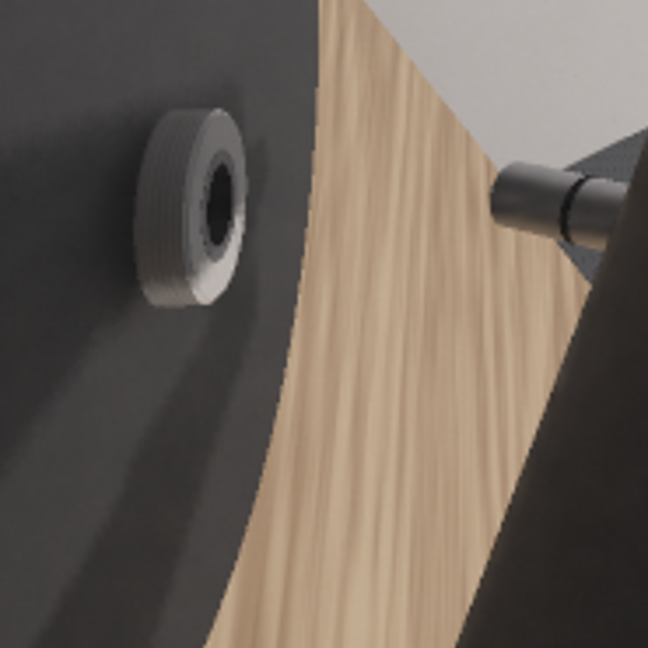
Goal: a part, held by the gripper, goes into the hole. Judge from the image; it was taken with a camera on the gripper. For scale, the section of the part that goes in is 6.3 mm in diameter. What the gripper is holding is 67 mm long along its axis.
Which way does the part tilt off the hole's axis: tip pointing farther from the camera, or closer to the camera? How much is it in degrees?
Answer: 31° farther
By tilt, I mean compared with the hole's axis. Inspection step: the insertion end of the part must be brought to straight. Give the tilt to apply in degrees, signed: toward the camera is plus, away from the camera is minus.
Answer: 31°
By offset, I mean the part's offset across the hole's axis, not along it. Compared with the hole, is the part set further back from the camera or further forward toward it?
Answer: Further back
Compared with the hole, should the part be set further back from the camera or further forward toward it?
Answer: Further forward
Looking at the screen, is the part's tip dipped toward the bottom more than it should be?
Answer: No
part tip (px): (503, 191)
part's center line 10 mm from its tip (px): (589, 211)
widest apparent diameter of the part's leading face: 48 px
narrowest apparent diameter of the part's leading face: 27 px
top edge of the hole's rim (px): (222, 163)
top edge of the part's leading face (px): (508, 168)
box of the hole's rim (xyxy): [206, 163, 231, 246]
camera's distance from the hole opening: 13.9 cm
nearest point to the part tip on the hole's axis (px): (480, 191)
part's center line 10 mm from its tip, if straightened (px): (609, 186)
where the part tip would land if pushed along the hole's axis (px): (273, 203)
